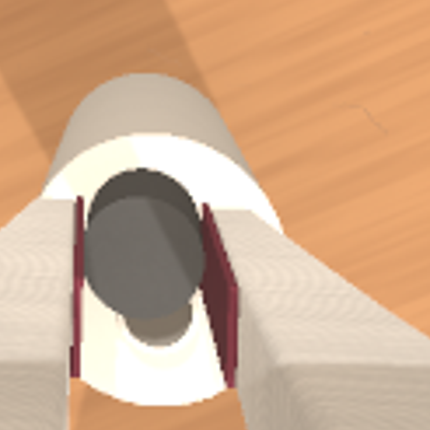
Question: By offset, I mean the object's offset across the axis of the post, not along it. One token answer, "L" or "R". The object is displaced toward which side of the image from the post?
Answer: L
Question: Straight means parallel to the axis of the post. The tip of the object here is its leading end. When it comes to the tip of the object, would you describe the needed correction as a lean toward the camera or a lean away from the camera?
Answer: Away
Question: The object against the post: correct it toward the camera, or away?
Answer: away
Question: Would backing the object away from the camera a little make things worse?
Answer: No
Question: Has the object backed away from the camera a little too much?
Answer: No
